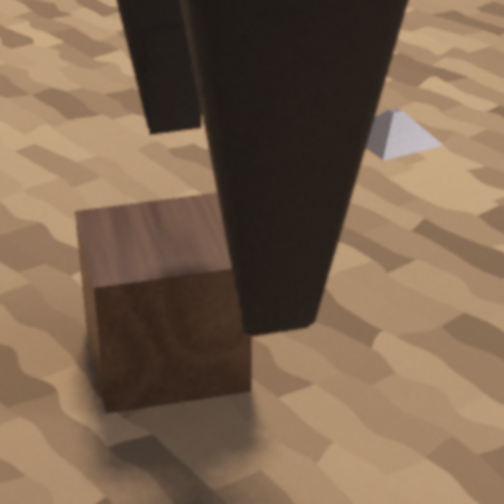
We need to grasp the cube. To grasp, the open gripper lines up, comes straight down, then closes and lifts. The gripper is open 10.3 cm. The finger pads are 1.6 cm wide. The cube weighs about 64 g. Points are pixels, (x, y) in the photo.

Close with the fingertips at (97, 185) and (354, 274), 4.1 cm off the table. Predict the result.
It slips out as the fingers close.
